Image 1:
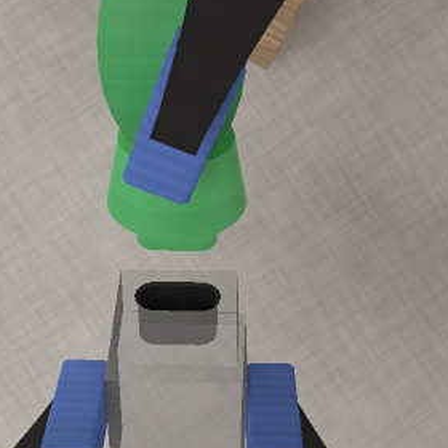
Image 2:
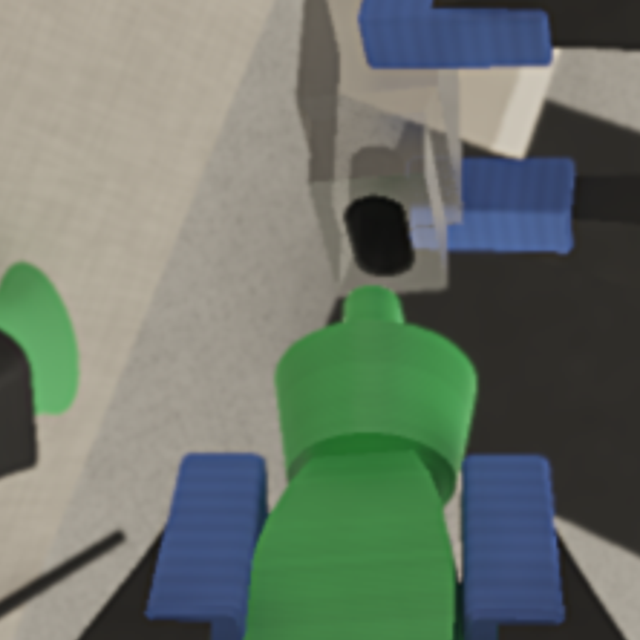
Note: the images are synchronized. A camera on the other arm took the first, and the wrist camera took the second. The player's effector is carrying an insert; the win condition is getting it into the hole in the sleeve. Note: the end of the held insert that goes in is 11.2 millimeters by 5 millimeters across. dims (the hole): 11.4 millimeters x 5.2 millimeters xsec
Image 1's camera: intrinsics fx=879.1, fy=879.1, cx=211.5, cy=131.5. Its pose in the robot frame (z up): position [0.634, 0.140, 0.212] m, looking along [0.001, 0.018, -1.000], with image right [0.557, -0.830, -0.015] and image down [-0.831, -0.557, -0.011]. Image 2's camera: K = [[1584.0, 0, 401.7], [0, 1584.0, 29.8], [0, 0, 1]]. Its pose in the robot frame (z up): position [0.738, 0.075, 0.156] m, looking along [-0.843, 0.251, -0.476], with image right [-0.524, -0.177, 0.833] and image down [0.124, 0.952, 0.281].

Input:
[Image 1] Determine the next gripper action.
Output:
It's lined up and straight, so guide it straight in.
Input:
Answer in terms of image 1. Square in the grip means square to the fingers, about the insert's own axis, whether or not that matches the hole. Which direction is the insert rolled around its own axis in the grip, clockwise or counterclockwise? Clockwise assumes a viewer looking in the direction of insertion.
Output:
counterclockwise
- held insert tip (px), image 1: (177, 239)
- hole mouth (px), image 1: (177, 296)
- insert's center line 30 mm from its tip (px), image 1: (175, 40)
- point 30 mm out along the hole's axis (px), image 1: (175, 114)
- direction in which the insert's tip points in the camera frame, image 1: [-0.01, 0.85, 0.52]
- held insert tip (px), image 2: (377, 321)
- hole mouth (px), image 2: (379, 237)
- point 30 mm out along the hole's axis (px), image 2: (372, 514)
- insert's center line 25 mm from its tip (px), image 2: (368, 571)
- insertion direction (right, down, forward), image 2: [0.01, -0.67, 0.74]
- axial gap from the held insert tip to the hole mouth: 10.1 mm
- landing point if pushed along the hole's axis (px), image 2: (379, 237)
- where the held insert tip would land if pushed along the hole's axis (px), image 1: (178, 295)
